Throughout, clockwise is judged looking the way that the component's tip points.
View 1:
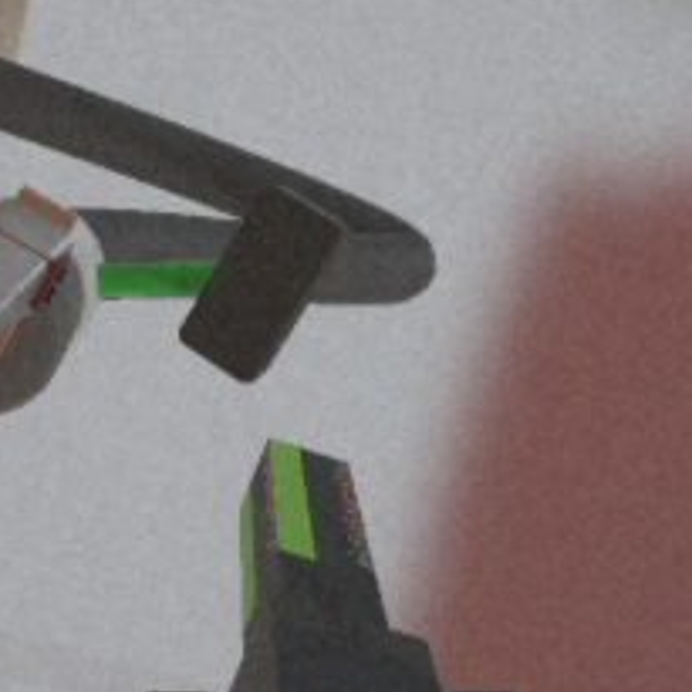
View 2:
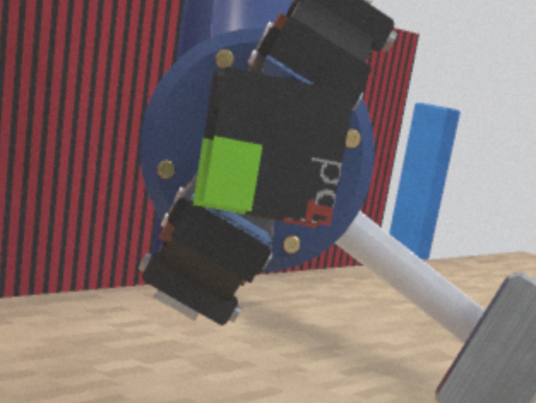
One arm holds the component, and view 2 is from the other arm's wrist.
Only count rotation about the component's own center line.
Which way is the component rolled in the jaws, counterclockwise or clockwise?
clockwise
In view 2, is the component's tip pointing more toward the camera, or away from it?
toward
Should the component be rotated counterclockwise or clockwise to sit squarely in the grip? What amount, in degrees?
20° counterclockwise
